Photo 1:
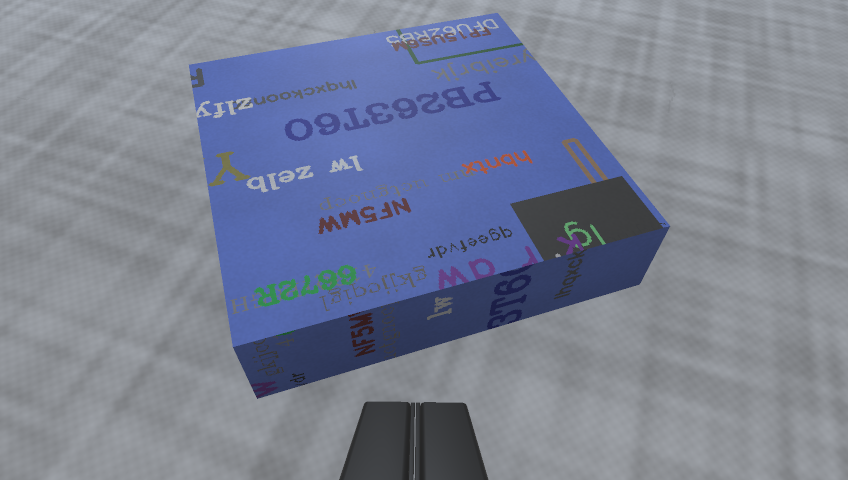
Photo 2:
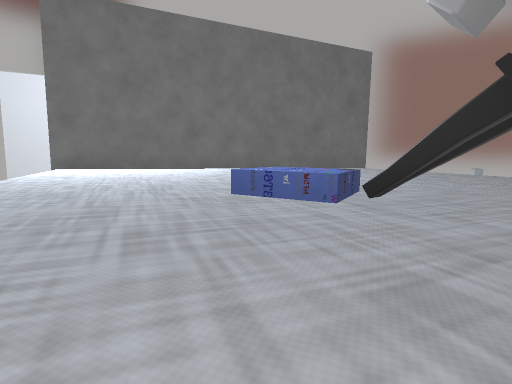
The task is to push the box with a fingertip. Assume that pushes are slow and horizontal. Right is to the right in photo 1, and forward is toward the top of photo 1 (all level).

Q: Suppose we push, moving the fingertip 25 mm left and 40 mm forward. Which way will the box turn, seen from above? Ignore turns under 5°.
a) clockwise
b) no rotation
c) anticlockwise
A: a

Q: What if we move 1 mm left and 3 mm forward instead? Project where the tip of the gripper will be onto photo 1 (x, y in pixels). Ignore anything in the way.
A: (410, 416)

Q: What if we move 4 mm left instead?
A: (394, 429)

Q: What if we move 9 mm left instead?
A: (369, 429)

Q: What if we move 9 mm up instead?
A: (415, 410)
